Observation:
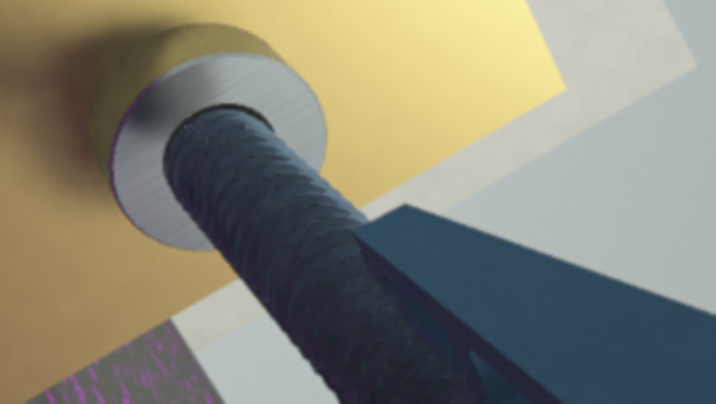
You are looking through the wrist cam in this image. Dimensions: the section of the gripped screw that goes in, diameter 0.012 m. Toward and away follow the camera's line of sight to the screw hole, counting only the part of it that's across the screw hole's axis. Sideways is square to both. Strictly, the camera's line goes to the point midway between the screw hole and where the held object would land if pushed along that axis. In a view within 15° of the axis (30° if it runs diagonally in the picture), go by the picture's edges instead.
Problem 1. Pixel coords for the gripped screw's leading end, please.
(217, 160)
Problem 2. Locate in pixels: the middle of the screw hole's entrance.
(220, 156)
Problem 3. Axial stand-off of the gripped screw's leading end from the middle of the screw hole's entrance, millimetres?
7 mm
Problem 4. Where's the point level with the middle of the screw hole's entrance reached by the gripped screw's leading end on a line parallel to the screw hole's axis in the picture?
(192, 126)
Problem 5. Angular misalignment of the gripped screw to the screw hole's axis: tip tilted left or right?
left
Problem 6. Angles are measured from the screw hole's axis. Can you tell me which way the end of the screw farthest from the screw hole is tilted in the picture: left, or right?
Right
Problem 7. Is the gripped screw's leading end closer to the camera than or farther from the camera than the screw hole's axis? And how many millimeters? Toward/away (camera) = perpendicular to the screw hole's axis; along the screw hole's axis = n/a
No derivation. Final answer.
closer, 5 mm
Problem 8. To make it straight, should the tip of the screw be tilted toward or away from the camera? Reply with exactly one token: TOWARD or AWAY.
TOWARD
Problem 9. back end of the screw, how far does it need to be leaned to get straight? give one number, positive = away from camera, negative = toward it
+2°
